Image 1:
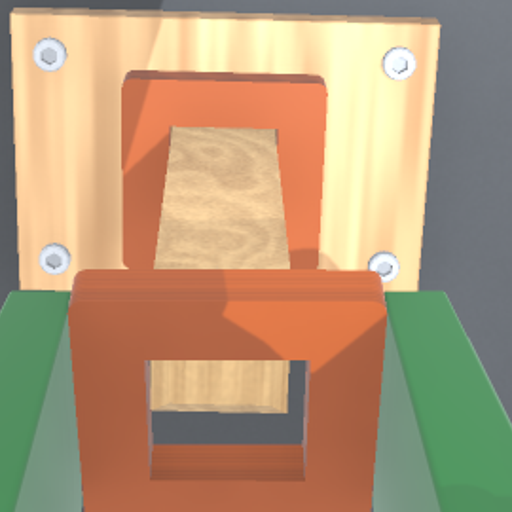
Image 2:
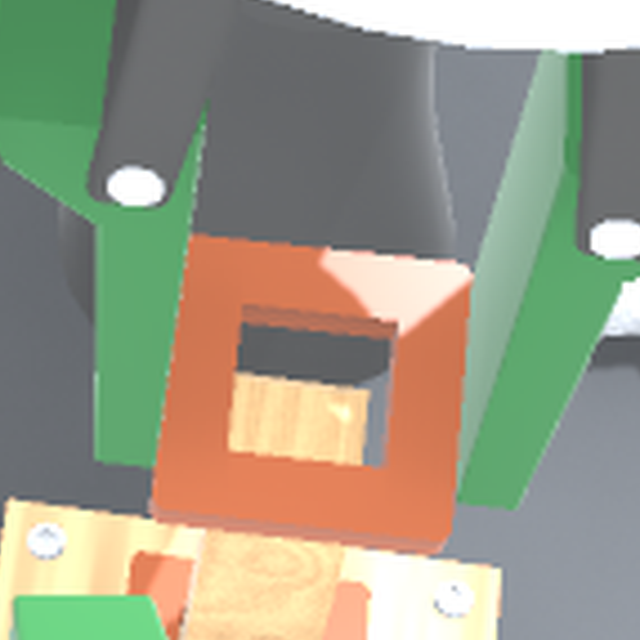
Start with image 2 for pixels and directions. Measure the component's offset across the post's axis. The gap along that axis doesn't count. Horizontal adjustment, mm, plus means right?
-1 mm
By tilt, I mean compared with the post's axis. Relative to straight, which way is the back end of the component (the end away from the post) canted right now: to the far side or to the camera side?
Camera side
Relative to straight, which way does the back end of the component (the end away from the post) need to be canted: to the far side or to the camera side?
Far side
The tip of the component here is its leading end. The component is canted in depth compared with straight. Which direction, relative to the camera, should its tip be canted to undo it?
Toward the camera
